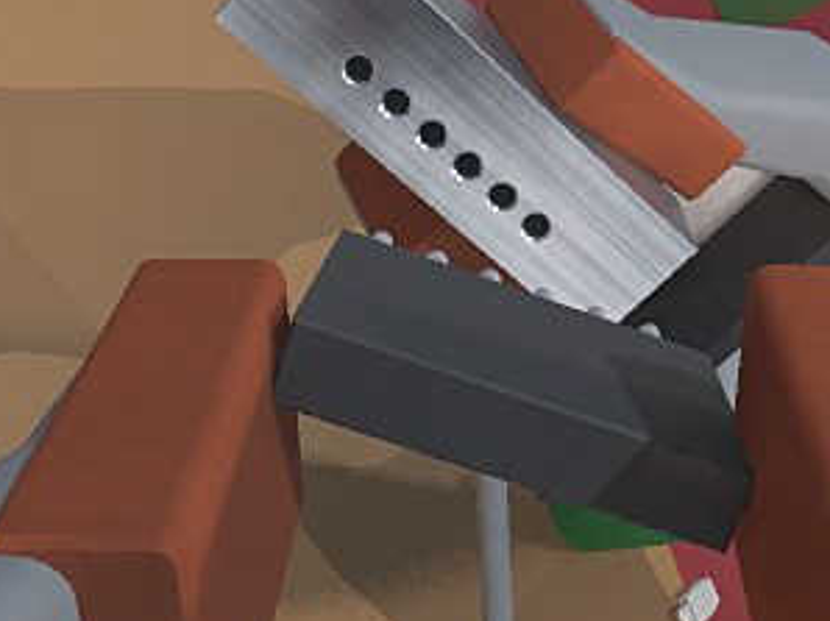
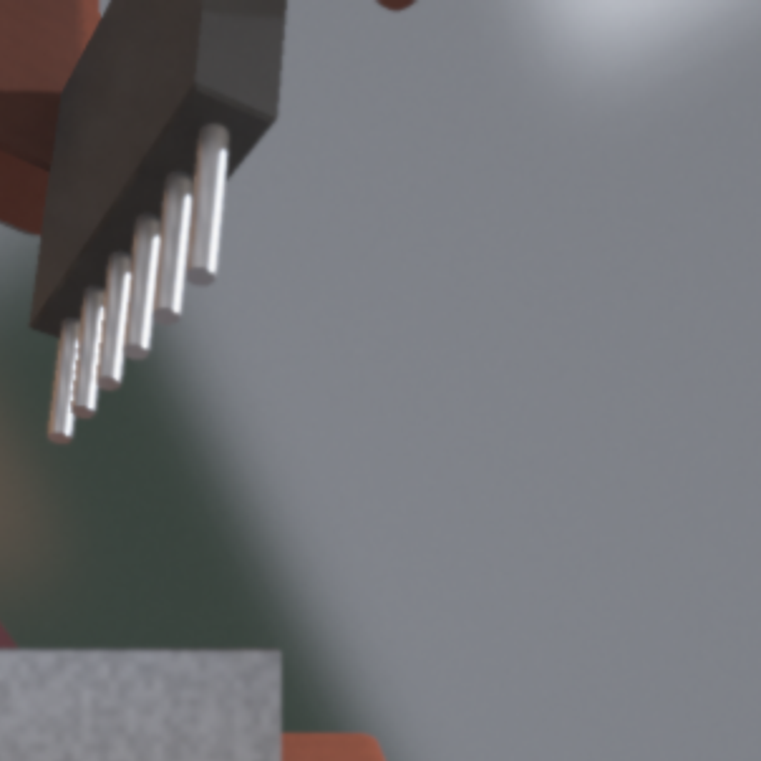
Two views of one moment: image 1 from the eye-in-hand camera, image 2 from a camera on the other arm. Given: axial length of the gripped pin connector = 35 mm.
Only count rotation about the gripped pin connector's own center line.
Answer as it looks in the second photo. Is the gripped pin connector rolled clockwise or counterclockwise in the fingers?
counterclockwise
